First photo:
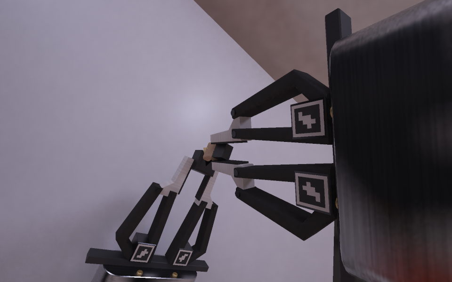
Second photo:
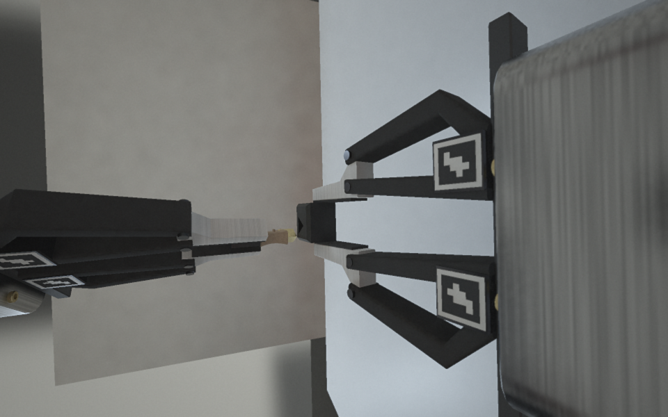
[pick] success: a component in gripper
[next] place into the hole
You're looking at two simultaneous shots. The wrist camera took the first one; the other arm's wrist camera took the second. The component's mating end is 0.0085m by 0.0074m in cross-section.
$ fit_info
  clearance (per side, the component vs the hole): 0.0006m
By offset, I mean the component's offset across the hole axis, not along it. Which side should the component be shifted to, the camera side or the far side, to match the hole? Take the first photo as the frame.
The far side, 3.9 mm.
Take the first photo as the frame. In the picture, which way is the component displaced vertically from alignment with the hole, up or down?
Up
